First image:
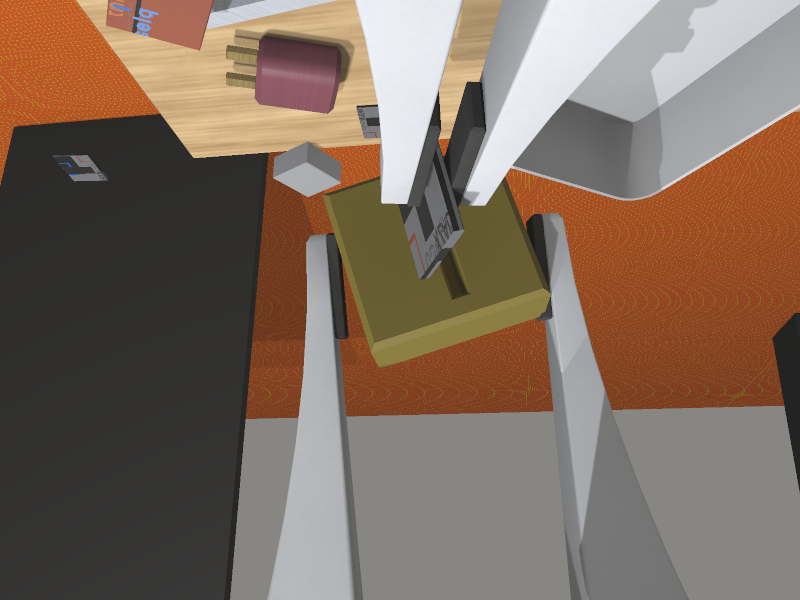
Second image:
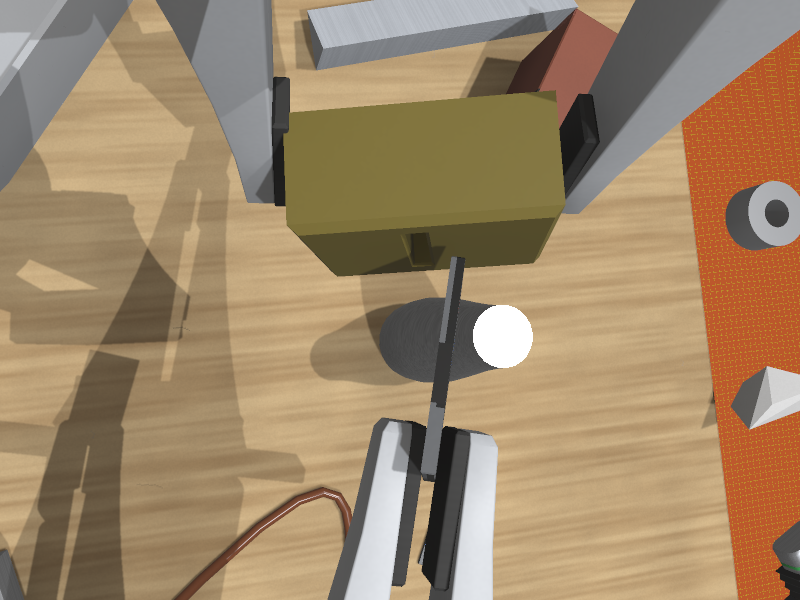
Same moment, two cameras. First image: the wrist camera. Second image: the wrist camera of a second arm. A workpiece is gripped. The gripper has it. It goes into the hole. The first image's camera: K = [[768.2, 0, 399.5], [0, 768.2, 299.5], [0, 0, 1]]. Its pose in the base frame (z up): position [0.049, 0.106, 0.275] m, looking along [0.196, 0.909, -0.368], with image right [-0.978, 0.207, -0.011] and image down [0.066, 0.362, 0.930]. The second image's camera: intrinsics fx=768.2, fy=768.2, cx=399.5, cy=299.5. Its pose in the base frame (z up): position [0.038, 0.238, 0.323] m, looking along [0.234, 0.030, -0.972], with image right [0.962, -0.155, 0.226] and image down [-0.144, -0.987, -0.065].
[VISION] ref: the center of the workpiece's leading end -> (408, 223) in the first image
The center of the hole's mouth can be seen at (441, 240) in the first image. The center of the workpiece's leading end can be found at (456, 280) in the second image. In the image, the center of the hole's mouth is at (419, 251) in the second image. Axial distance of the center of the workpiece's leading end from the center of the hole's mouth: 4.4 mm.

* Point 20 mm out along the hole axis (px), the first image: (437, 200)
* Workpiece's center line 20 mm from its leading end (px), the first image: (425, 188)
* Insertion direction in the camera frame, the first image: [0.08, 0.29, 0.95]
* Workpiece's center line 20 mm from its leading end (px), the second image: (439, 400)
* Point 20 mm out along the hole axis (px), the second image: (426, 376)
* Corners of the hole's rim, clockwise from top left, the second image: (404, 234), (425, 233), (432, 265), (415, 266)
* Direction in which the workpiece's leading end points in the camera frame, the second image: [0.15, -0.95, 0.26]
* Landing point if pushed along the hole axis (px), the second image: (454, 254)
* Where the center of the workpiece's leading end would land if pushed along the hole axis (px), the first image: (410, 231)
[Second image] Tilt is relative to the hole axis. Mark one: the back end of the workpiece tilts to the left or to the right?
left
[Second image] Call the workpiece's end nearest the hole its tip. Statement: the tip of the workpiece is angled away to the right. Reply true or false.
true
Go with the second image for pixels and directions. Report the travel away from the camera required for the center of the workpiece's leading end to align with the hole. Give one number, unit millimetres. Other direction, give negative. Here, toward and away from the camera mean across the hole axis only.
-4
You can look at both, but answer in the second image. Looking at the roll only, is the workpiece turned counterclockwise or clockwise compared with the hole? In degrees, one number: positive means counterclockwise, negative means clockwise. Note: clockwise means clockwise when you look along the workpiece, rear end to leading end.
-2
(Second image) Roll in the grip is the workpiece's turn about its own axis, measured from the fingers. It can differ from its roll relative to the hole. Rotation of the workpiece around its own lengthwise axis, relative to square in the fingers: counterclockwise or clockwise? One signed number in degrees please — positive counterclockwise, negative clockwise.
14
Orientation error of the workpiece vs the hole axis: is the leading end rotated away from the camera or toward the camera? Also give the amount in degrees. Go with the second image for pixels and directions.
Away, 8 deg
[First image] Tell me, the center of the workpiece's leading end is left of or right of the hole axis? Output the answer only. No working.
Left
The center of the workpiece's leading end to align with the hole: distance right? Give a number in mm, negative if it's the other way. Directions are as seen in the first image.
6
